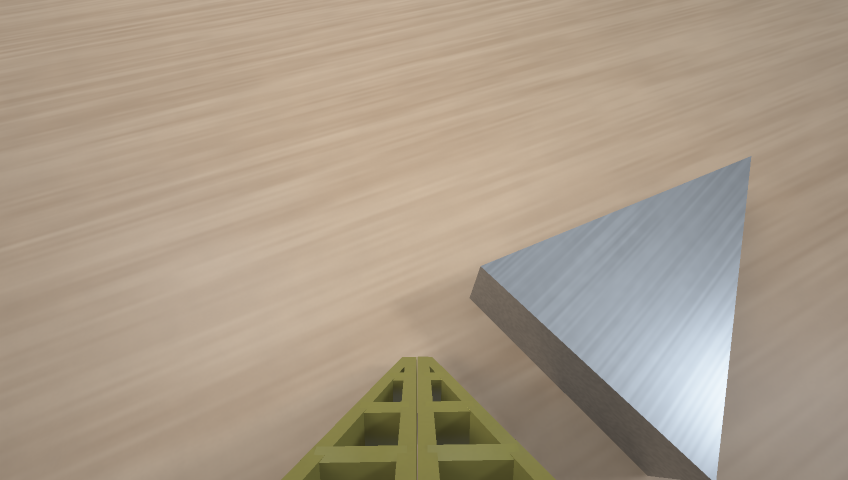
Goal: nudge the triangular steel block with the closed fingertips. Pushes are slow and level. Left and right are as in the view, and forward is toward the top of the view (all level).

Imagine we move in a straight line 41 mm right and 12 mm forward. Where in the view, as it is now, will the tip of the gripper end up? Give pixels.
[558, 323]

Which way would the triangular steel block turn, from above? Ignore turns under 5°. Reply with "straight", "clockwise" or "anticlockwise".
straight
